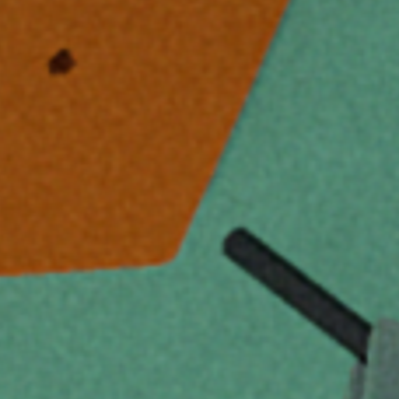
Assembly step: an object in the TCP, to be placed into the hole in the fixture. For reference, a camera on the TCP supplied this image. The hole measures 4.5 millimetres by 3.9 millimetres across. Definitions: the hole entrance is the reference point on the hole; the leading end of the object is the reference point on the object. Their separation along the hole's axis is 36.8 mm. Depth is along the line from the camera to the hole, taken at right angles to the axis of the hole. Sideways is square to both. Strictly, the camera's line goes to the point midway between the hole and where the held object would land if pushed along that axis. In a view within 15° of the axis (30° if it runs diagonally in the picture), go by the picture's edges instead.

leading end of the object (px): [230, 238]
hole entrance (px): [62, 62]
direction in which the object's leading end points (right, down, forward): [-0.78, -0.58, 0.24]
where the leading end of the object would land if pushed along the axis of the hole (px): [82, 63]
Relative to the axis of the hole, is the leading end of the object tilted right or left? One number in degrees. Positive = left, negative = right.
12
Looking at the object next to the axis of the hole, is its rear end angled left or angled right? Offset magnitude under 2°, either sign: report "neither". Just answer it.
right
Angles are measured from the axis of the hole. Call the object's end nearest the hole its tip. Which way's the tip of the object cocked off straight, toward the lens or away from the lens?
Toward
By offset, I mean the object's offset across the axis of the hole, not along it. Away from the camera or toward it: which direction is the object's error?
Away from the camera.
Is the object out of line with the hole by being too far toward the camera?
No
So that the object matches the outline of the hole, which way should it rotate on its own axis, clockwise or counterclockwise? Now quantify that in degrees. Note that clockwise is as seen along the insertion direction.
Unclear from this view: probably between 27° clockwise and 7° counterclockwise. I'd look again from closer, or from another side.
